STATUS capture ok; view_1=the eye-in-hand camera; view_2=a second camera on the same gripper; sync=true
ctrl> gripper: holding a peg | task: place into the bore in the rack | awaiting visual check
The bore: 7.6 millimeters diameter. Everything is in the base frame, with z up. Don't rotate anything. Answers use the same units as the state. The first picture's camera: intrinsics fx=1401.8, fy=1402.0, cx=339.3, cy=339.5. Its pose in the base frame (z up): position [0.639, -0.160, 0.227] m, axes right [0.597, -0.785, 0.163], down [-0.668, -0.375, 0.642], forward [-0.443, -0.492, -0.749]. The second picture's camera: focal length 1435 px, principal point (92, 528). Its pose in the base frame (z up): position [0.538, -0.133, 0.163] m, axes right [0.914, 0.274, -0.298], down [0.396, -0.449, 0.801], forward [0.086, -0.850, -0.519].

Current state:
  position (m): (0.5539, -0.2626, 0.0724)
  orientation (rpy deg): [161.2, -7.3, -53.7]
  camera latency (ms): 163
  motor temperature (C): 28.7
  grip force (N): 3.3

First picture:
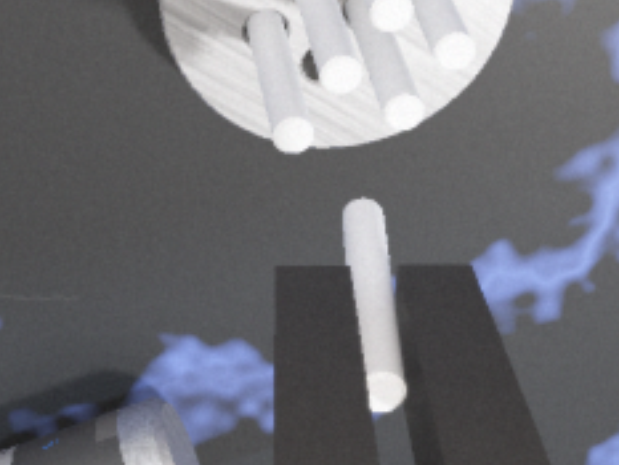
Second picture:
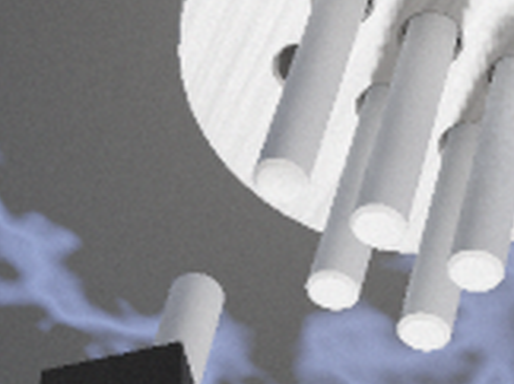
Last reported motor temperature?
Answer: 28.7 C
